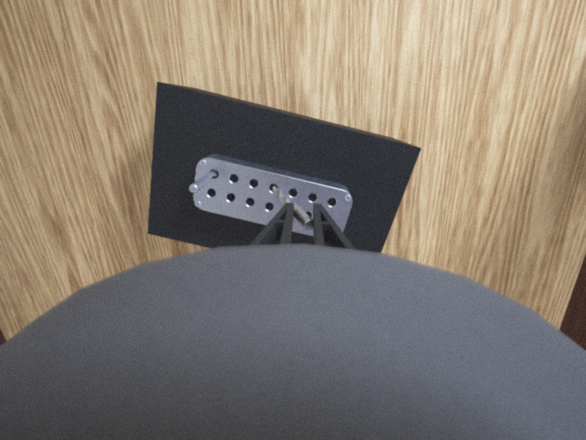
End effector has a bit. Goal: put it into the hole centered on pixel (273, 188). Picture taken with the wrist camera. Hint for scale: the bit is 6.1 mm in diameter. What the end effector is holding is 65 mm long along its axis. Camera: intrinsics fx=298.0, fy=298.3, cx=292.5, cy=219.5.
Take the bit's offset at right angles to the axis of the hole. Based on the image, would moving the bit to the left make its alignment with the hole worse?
No
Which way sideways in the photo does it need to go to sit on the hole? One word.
left
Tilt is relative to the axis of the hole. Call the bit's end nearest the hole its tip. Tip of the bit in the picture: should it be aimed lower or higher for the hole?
lower
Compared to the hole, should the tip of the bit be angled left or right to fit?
Right.
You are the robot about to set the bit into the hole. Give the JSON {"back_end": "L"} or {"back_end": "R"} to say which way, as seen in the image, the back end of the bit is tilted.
{"back_end": "R"}
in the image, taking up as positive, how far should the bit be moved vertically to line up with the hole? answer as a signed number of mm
-11 mm
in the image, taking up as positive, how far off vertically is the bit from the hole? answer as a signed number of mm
+11 mm
